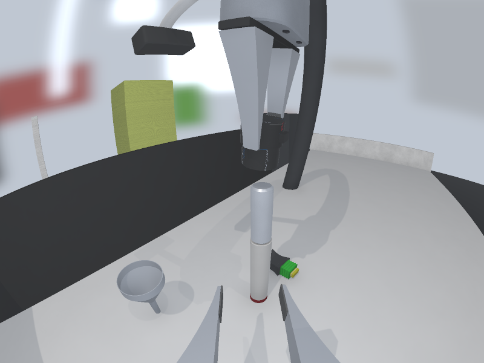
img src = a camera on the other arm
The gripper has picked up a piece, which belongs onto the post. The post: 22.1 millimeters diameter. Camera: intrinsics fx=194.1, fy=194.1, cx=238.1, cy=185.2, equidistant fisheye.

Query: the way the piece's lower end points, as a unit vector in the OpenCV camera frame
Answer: [-0.03, 0.86, 0.52]
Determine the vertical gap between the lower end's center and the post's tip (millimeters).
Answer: 21.7 mm
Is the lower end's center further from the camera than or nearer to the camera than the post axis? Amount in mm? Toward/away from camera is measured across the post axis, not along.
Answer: Can't tell exactly from this view: probably between 7.0 mm nearer and 4.0 mm further. A closer look or another angle would help.
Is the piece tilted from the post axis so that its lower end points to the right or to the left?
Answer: left
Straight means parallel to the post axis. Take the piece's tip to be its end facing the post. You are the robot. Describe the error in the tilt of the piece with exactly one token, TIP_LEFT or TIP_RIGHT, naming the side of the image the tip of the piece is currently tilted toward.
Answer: TIP_LEFT
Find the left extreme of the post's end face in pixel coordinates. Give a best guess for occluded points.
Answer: (252, 185)
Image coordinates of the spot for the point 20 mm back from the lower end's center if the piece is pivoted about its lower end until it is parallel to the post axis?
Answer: (259, 140)
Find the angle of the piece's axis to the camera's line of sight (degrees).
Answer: 66 degrees
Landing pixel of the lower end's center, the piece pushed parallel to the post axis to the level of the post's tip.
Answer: (259, 184)
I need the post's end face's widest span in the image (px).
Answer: 19 px
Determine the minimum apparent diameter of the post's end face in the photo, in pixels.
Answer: 7 px
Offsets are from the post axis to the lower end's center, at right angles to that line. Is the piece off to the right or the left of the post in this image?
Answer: The left
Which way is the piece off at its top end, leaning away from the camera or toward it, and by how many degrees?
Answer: Toward the camera, 9°
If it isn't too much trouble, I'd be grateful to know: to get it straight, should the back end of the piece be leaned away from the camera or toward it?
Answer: Away
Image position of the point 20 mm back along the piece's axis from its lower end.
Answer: (261, 141)
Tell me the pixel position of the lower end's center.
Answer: (259, 162)
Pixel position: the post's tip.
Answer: (262, 185)
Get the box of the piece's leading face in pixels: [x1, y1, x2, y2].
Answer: [241, 155, 278, 170]
